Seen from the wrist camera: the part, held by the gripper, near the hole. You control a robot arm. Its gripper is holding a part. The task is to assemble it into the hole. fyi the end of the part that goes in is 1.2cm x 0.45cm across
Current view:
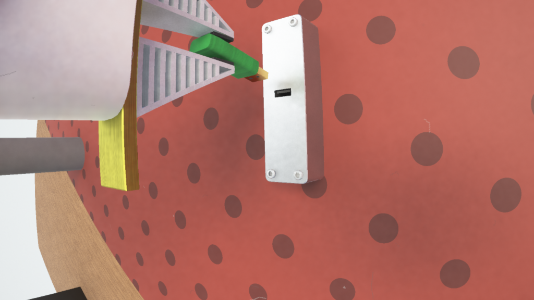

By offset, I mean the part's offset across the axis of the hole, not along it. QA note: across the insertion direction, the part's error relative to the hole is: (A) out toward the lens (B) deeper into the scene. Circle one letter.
B

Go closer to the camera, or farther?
Closer.

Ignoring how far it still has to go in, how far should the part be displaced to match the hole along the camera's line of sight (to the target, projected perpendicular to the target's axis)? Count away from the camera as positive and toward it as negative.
-11.5 mm

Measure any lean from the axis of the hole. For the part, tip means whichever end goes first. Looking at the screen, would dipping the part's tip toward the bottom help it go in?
No

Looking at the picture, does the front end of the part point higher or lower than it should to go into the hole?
lower

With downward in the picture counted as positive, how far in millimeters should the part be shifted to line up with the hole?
+5.8 mm

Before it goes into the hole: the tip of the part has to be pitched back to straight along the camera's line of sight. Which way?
Away from the lens

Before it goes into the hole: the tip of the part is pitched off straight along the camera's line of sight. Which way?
Toward the lens

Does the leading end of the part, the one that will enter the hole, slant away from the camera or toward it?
toward
